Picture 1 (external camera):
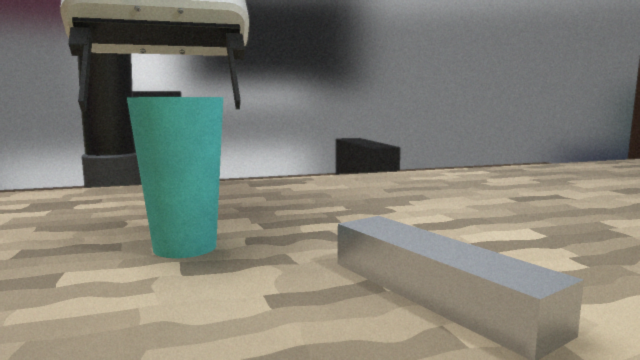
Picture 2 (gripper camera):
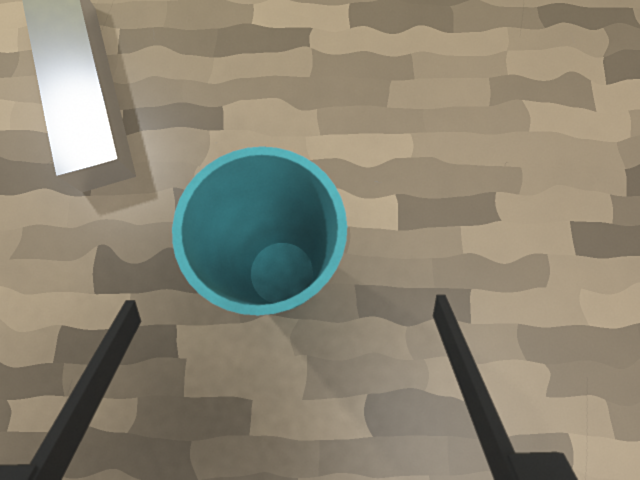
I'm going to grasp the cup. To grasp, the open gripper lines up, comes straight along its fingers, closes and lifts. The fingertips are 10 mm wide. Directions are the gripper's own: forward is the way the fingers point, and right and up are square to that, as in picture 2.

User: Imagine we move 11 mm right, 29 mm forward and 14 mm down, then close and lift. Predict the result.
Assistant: A finger catches its edge, and pushes it aside.

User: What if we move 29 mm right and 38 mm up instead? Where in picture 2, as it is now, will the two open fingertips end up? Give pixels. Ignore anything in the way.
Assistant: [200, 220] and [536, 215]

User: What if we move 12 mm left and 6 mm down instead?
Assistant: [111, 323] and [401, 318]

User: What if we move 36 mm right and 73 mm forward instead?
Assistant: [256, 216] and [466, 213]

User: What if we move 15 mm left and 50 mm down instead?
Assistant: [129, 400] and [383, 395]

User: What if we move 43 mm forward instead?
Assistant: [171, 248] and [410, 244]

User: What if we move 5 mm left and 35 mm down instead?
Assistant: [146, 375] and [411, 369]

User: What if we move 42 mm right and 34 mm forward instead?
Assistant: [262, 257] and [509, 253]

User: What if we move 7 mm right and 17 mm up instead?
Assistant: [146, 273] and [459, 268]
